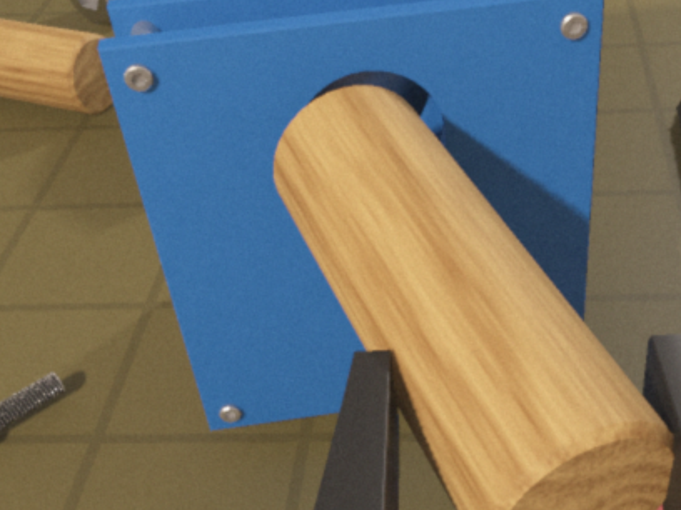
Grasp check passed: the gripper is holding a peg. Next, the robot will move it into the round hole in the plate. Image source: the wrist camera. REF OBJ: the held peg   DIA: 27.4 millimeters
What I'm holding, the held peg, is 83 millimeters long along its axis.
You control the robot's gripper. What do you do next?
Swing the peg's rear end 15° left and 5° closer to the camera, pivoting on its tip. Move the peg 5 mm right and 4 mm farther from the camera. Then slide it straight in.
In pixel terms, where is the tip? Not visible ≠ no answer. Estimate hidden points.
(347, 154)
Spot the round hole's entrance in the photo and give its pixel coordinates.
(371, 141)
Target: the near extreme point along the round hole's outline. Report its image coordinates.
(359, 71)
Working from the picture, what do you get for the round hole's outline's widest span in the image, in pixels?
150 px
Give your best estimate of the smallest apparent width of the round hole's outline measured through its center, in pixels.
133 px
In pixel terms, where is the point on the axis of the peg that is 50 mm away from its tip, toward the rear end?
(470, 337)
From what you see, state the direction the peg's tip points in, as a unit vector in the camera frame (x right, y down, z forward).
[-0.40, -0.65, 0.65]
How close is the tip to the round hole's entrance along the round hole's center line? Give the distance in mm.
10 mm
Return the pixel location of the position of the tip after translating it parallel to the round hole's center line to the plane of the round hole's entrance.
(342, 127)
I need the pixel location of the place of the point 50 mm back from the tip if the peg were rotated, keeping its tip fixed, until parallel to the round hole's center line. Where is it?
(378, 340)
